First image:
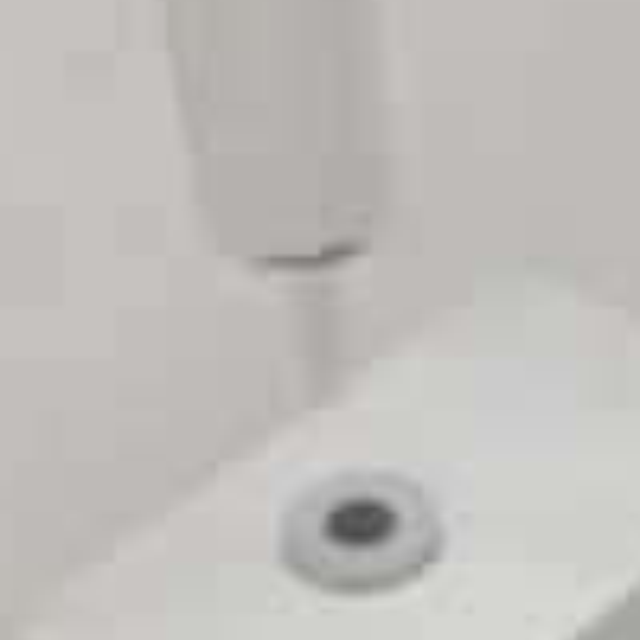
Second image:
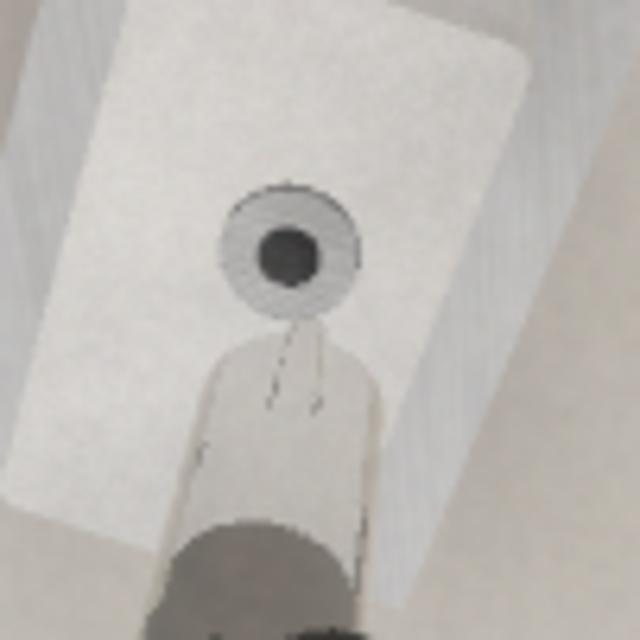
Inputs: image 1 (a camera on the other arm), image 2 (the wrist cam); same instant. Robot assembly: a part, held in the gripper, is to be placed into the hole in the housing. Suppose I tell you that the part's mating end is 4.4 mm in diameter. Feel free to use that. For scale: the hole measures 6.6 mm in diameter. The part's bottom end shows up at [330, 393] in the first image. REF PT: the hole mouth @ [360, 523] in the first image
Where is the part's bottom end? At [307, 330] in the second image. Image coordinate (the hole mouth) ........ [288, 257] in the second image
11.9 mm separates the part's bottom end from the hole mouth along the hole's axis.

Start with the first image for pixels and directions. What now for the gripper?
Tilt the part's back end 4° to the right, pivoting on its tip. Shift the part 1.8 mm to the right and 3.5 mm toward the viewer. Then slide it straight in.
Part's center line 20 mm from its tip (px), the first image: [299, 202]
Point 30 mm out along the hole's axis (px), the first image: [339, 239]
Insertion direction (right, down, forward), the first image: [0.01, 0.78, 0.63]
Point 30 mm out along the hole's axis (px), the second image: [246, 396]
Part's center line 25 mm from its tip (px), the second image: [285, 448]
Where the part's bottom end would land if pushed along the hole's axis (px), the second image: [320, 279]
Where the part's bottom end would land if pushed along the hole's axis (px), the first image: [338, 499]

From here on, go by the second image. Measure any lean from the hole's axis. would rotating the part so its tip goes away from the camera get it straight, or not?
no

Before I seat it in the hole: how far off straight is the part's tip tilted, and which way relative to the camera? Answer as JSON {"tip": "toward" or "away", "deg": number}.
{"tip": "away", "deg": 3}

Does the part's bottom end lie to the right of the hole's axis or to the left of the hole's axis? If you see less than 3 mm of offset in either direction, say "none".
Right

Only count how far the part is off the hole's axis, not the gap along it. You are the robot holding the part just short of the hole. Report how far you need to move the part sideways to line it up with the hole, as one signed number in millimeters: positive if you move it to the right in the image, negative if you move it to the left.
-3.7 mm
